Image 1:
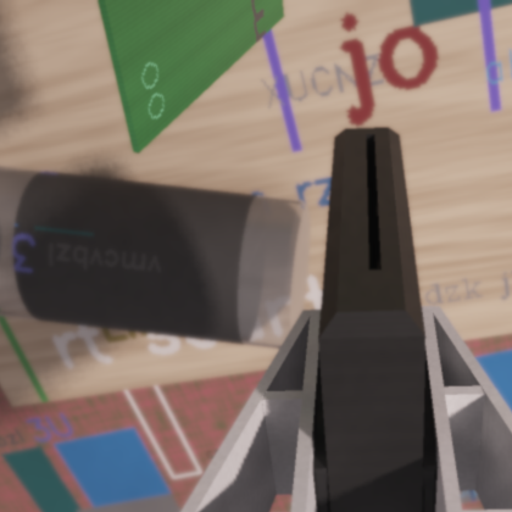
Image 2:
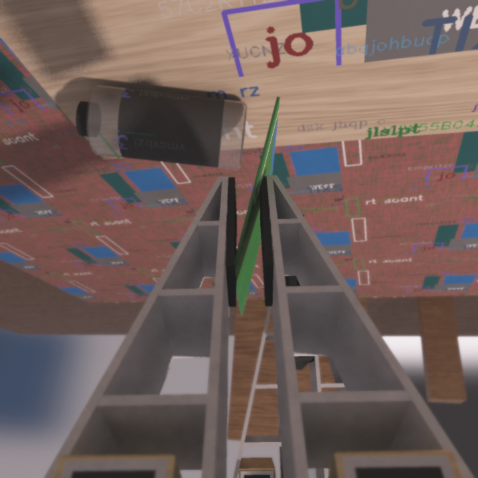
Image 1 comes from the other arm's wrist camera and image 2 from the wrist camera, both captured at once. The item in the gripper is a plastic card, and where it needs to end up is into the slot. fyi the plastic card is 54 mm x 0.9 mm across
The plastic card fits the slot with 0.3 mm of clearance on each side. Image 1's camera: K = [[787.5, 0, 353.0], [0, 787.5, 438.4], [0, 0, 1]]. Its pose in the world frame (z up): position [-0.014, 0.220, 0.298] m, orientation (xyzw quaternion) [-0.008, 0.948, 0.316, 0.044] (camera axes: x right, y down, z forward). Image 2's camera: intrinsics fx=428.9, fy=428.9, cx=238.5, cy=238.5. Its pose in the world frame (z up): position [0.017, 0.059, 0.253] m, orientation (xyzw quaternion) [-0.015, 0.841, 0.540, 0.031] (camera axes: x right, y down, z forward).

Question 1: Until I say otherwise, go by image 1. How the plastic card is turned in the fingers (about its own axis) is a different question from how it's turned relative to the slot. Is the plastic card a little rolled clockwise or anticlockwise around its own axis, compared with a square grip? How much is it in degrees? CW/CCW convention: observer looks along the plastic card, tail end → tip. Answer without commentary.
15 degrees clockwise
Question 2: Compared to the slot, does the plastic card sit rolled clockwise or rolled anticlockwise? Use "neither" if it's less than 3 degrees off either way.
Clockwise
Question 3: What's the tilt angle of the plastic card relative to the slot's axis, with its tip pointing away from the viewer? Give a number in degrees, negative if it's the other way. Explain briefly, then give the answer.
If it were straight, the plastic card would be seen about 77° from end-on
It's seen about 72° from end-on
Its tail end leans 77 - 72 = 5° toward the viewer, so its tip points away from the viewer
Final answer: 5
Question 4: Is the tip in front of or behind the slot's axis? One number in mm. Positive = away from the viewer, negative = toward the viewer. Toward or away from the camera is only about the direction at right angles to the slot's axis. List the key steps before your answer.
Image 1: tip at (221, 74), slot at (372, 190)
Image 2: tip at (255, 258), slot at (298, 272)
Let g be the gap along the axis, d the offset away from image 1's camera, and s the offset to the right in image 1
s ≈ -21.1 mm
In image 1 it looks 16.5 mm out along the axis: 0.93 g + 0.35 d + 0.03 s = 16.5
In image 2 it looks 0.5 mm out along the axis: 0.33 g + 0.86 d + 0.39 s = 0.5
Solving: g = 17.1 mm, d = 3.6 mm
Final answer: 3.6
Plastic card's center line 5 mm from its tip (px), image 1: (215, 37)
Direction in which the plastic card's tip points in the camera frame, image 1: [0.04, 0.72, 0.69]
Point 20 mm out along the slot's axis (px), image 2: (302, 258)
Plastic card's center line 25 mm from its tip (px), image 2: (255, 242)
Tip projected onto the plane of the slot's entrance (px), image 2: (255, 270)
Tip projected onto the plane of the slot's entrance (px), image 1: (236, 190)
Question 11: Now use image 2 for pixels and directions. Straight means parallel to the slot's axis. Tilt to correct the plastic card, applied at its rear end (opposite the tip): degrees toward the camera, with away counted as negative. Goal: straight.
-5°
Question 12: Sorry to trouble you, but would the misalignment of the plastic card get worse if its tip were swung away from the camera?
Yes
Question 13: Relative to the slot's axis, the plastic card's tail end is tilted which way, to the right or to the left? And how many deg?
1 degree right
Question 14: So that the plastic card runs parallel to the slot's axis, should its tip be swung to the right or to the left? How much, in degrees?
1 degree right
